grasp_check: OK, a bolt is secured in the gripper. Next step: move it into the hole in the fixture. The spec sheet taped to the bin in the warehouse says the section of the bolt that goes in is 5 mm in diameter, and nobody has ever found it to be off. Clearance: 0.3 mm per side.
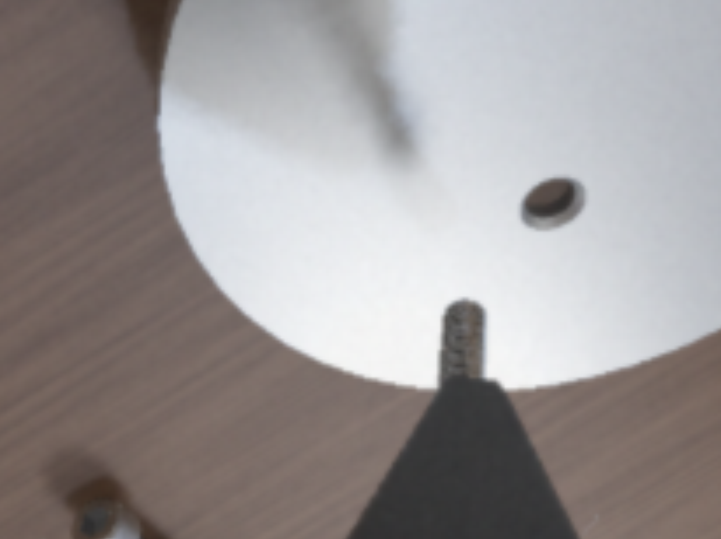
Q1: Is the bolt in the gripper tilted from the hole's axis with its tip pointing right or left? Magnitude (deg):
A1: 12 degrees right
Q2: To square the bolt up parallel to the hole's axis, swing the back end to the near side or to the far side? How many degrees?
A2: 18 degrees to the far side
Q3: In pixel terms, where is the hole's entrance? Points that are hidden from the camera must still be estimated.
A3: (553, 204)
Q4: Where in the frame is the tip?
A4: (465, 316)
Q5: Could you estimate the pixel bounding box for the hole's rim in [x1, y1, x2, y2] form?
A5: [528, 183, 578, 223]
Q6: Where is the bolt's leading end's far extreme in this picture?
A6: (472, 335)
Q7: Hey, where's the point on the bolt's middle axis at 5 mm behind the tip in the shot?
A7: (463, 344)
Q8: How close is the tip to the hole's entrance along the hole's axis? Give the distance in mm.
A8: 9.9 mm
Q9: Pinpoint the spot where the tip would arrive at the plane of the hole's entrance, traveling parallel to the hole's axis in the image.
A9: (439, 252)
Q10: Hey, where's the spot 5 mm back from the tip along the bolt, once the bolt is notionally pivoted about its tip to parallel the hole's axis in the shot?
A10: (478, 351)
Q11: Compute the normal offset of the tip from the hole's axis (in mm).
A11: 13.1
